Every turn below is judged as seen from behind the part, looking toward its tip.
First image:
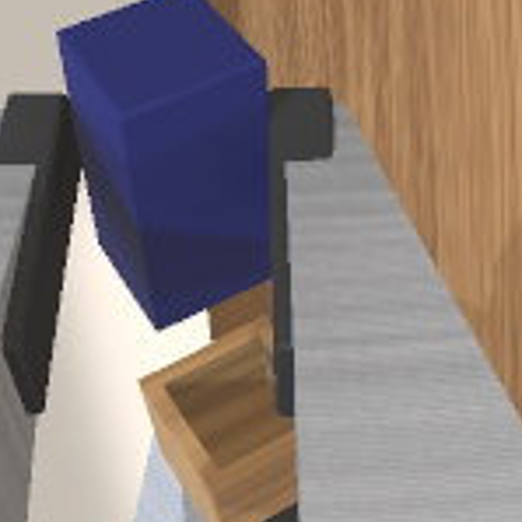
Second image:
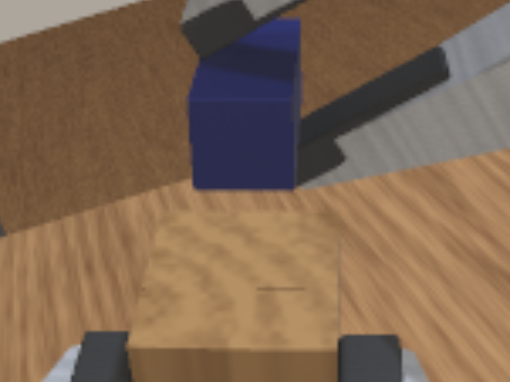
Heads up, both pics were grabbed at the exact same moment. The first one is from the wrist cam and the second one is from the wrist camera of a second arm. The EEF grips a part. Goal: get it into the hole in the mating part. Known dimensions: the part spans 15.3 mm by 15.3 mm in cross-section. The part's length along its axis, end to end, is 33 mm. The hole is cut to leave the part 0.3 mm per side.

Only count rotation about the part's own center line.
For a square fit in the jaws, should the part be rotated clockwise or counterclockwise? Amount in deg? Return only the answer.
31° clockwise

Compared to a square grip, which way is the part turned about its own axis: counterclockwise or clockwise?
counterclockwise
